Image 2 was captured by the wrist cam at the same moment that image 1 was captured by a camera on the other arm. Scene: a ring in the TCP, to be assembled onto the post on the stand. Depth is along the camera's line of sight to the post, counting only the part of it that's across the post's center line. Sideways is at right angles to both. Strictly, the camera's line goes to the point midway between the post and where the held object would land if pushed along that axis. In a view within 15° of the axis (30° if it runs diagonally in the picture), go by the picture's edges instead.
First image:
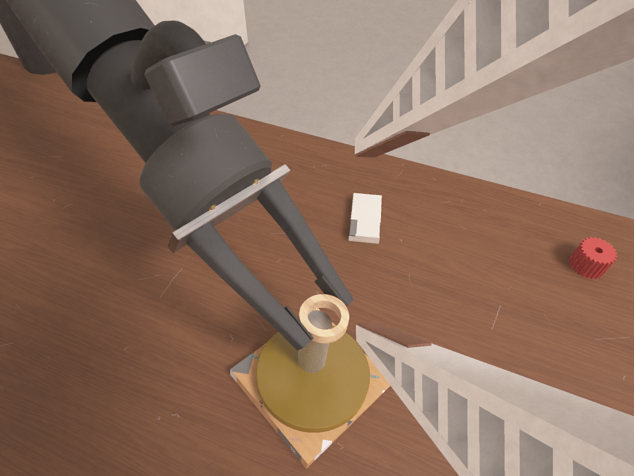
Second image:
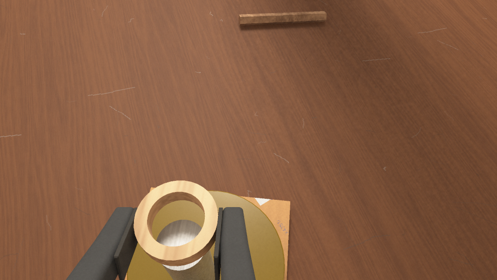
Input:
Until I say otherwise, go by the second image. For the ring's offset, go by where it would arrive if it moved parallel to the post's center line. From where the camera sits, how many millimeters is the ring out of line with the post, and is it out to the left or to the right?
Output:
2.4 mm, to the right
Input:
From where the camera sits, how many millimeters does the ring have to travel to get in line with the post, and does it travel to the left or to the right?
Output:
2.4 mm, to the left
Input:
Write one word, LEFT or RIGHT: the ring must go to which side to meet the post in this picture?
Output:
LEFT
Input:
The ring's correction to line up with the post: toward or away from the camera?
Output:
Toward
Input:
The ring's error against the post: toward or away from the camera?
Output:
Away
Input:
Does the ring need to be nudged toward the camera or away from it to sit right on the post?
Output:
Toward it
